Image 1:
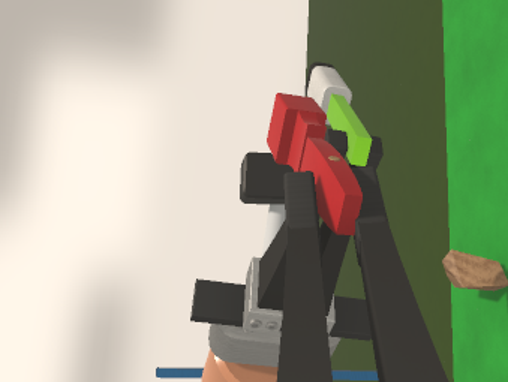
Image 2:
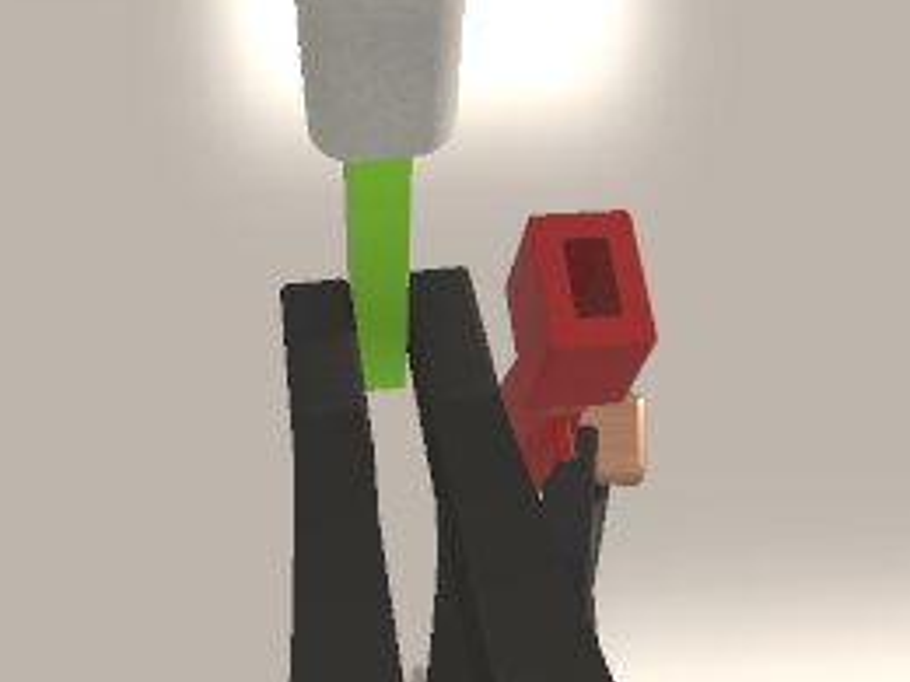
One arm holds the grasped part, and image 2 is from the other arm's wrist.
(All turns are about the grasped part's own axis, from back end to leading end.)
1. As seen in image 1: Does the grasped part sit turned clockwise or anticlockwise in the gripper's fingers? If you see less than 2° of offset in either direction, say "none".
Clockwise
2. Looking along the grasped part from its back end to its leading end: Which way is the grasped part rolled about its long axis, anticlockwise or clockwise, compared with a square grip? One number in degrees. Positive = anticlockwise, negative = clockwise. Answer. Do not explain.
-15.1
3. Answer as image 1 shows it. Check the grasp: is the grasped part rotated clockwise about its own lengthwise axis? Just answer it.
Yes
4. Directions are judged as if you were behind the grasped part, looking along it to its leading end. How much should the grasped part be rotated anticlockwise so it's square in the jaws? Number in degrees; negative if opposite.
15.1
